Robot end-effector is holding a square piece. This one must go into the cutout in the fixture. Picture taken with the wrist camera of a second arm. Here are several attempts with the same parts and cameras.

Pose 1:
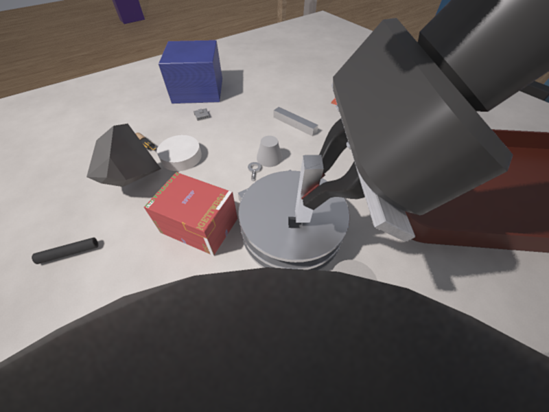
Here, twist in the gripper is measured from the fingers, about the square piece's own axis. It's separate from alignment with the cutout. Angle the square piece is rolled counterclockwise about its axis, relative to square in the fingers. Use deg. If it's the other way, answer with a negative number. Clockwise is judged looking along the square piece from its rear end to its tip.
0
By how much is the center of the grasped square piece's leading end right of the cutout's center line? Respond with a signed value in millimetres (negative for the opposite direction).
5
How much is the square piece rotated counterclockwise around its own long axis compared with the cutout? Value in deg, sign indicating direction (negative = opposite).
3
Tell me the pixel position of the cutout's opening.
(295, 222)
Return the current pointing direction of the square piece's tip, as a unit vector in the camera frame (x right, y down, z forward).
[0.00, 0.51, 0.86]

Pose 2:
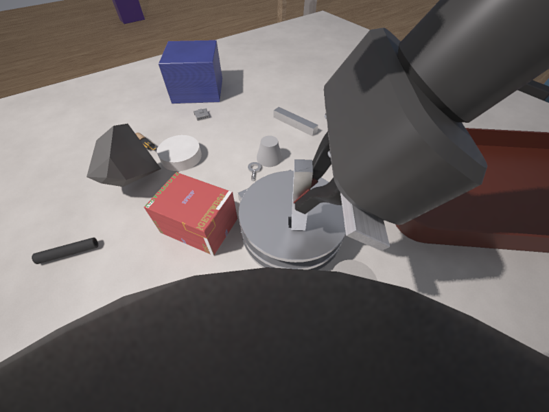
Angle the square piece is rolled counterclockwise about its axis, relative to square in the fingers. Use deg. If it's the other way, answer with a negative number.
0
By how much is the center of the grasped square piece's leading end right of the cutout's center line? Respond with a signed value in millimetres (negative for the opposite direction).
3
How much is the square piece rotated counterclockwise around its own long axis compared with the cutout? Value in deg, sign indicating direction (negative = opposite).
-2
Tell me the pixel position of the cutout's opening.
(295, 222)
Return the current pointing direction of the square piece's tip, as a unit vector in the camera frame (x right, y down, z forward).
[0.03, 0.59, 0.80]

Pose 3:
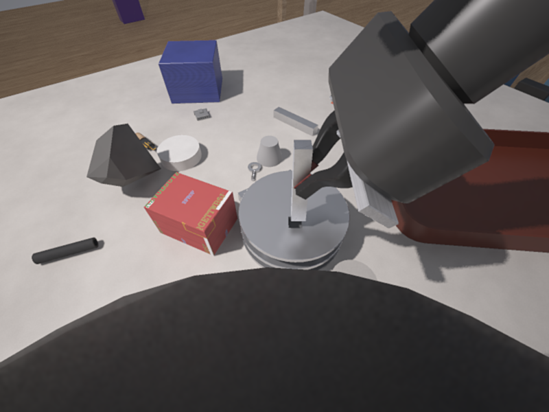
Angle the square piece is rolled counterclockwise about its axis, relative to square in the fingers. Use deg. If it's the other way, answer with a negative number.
0
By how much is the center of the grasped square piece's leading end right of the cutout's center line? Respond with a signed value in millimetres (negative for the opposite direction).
2
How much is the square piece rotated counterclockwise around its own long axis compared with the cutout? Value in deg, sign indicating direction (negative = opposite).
0
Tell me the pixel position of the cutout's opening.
(295, 222)
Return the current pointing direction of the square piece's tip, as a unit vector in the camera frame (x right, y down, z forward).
[0.03, 0.69, 0.72]

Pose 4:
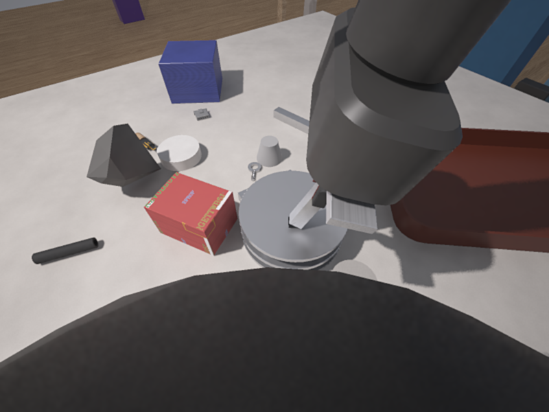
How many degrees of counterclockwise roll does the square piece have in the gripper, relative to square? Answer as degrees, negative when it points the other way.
-5
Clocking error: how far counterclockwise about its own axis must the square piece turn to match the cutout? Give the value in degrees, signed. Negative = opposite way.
7
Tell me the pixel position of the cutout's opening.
(295, 222)
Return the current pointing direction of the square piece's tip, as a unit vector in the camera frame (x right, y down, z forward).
[-0.48, 0.62, 0.62]

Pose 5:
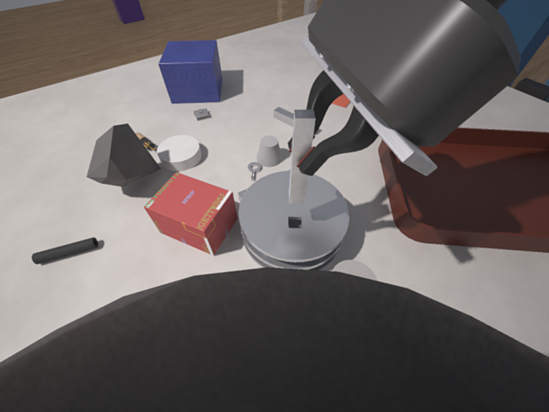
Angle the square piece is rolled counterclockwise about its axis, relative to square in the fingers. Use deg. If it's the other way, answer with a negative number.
-17
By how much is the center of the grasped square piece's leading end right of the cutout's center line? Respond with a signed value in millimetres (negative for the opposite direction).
-1
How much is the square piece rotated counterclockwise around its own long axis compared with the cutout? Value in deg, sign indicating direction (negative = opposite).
1
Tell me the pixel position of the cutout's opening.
(295, 222)
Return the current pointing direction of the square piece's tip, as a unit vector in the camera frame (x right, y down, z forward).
[0.00, 0.70, 0.72]

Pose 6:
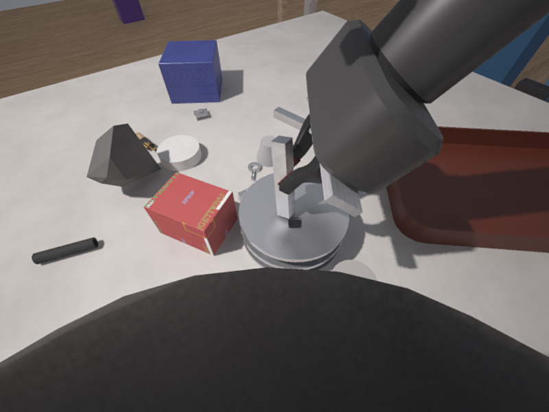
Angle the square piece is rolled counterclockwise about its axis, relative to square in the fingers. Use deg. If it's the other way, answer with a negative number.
-28
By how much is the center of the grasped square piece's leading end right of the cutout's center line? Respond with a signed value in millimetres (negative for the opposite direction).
-8
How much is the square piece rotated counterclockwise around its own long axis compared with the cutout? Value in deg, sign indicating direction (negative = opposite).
-29
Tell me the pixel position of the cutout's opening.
(295, 222)
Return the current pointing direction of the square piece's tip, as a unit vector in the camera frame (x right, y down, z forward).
[0.08, 0.78, 0.62]

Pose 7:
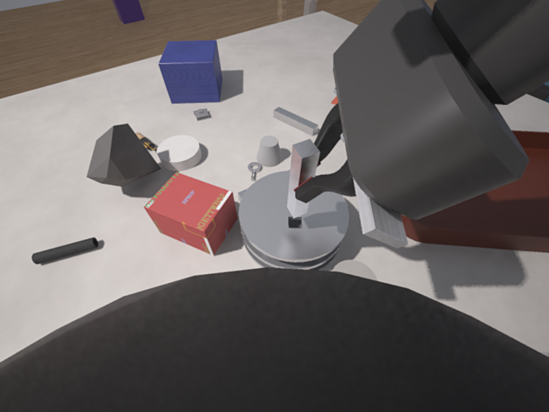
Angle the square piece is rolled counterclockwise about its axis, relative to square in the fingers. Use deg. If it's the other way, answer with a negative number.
26
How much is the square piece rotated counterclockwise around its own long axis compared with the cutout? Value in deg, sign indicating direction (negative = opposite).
26
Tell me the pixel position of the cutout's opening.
(295, 222)
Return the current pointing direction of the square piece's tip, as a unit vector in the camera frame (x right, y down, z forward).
[0.00, 0.51, 0.86]

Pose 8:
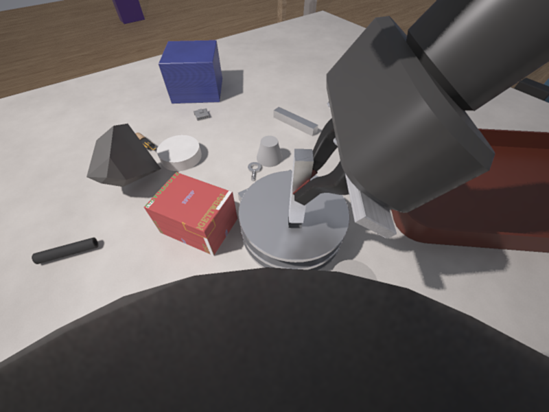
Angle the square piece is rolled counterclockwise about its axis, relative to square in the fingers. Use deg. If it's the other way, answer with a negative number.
0
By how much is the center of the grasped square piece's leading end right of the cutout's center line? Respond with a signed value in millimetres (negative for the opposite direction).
0
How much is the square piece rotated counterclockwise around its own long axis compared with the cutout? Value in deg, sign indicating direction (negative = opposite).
0
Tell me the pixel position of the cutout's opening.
(295, 222)
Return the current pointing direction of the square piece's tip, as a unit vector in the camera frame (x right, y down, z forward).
[0.00, 0.59, 0.81]
